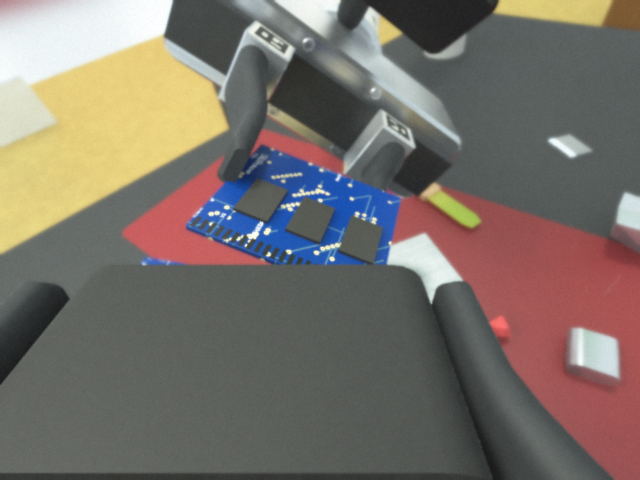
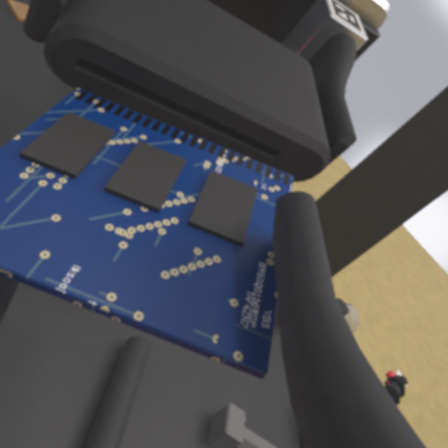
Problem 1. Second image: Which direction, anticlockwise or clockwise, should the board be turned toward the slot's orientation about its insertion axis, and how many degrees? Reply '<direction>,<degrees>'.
clockwise,15

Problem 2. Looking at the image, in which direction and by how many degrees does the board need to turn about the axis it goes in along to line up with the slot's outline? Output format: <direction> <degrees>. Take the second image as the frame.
clockwise 15

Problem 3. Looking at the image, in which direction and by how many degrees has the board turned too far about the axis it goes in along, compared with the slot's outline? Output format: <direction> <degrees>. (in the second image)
counterclockwise 15

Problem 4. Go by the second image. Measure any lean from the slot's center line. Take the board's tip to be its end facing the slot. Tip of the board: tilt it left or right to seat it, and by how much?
Left by 13°

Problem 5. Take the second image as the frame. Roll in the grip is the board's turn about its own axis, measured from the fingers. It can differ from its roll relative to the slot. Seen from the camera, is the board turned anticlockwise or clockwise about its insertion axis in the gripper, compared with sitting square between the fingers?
Clockwise

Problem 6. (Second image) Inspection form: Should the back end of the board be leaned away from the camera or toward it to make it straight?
The back end should be leaned 12° away from the camera.

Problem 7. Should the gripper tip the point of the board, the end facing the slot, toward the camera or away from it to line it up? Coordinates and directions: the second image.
Toward the camera
